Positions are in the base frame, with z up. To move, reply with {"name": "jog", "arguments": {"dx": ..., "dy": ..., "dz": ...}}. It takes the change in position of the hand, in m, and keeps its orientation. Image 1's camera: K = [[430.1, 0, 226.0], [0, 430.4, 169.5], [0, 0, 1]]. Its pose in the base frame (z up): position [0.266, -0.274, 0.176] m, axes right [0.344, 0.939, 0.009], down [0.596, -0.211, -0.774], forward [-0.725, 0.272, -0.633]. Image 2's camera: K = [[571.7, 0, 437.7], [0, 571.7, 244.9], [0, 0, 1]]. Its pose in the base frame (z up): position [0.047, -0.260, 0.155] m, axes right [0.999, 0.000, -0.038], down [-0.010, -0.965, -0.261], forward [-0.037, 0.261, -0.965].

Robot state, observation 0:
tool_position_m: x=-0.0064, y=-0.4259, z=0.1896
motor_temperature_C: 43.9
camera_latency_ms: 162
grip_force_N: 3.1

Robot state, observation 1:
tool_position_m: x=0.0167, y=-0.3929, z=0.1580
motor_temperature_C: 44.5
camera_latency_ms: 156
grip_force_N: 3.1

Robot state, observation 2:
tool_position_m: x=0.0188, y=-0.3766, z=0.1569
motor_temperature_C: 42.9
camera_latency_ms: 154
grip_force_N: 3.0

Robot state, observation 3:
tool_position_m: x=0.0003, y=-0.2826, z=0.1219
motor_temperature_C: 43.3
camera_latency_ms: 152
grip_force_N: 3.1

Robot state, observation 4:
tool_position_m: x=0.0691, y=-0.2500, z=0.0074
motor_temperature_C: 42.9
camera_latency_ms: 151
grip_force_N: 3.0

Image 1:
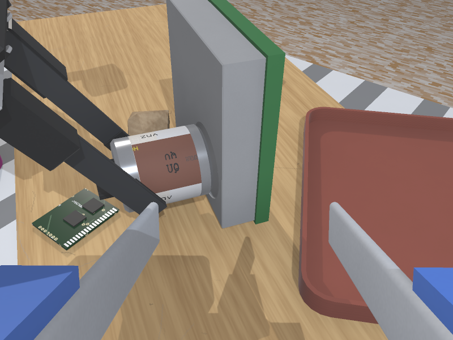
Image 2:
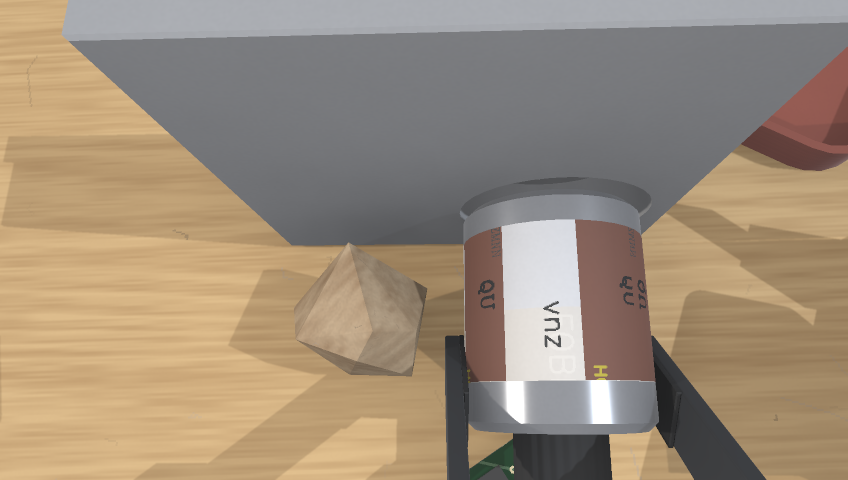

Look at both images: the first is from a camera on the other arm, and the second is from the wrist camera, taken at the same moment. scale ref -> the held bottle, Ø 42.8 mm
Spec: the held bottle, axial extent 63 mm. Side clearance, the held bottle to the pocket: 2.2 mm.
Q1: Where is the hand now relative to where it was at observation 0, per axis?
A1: x=0.0755, y=0.1759, z=-0.1822
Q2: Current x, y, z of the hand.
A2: x=0.0691, y=-0.2500, z=0.0074
